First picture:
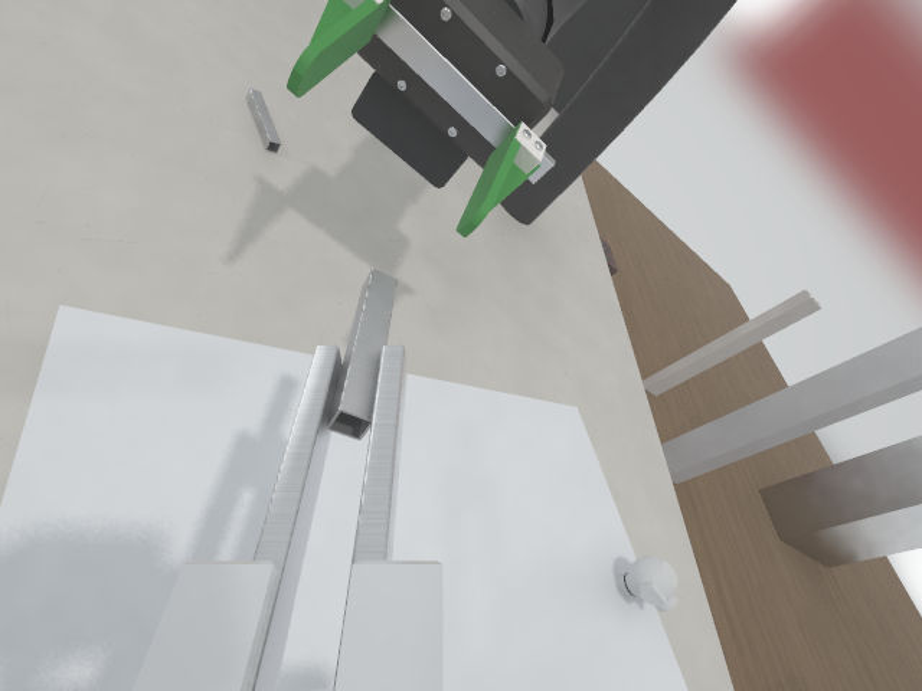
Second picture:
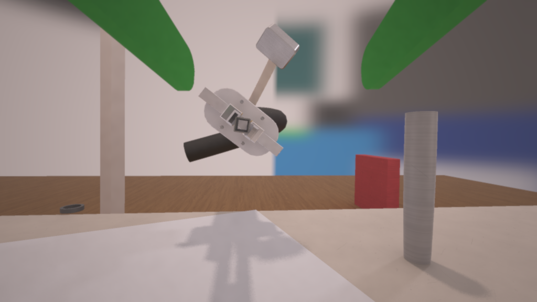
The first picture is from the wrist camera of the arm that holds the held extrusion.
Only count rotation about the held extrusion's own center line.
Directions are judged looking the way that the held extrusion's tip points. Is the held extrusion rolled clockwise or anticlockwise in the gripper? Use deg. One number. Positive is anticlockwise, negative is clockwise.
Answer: -30

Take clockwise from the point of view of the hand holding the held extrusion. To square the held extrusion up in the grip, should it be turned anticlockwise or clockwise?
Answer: Anticlockwise

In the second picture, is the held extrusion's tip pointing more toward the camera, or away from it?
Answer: Toward
